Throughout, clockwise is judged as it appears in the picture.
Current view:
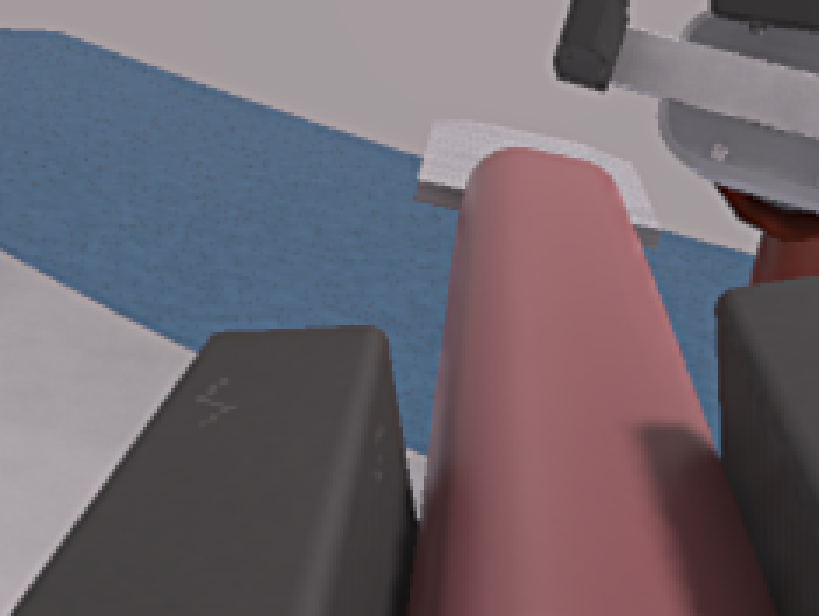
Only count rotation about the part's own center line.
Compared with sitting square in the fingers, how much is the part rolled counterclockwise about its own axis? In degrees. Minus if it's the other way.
-18
